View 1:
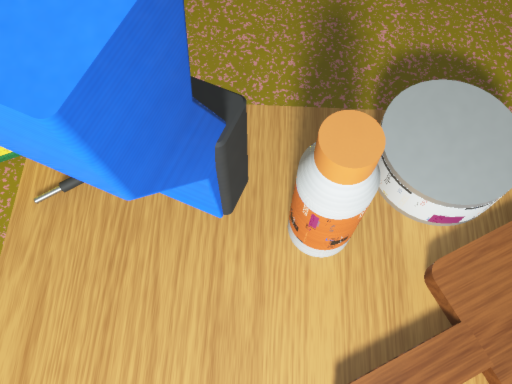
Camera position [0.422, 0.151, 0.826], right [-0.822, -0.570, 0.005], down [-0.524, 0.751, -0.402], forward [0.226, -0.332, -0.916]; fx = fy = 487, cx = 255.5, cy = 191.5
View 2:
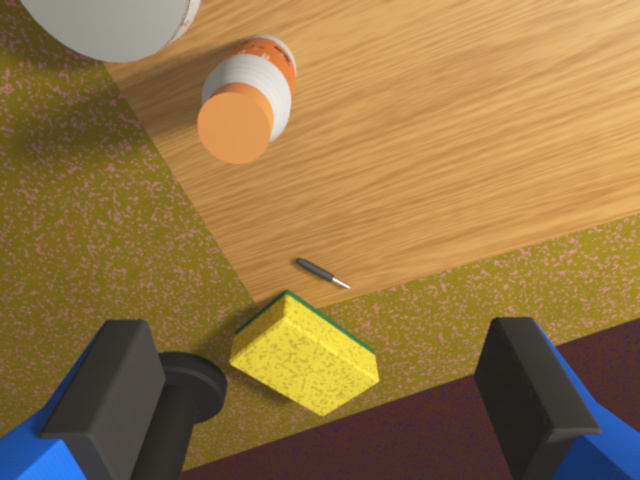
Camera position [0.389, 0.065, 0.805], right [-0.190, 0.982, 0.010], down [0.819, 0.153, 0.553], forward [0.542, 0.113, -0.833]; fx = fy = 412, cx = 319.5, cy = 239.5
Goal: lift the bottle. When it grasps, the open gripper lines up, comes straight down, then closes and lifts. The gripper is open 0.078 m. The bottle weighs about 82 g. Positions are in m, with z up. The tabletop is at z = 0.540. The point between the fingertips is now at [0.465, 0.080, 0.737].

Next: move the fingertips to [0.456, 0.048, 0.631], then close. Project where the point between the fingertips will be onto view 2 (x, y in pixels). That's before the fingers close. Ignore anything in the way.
[248, 138]

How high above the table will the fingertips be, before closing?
0.091 m

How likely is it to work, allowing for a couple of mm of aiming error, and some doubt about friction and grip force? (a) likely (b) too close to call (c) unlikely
a

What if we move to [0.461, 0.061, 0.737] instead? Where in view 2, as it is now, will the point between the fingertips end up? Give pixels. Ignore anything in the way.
[243, 328]

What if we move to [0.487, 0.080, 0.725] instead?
[305, 369]
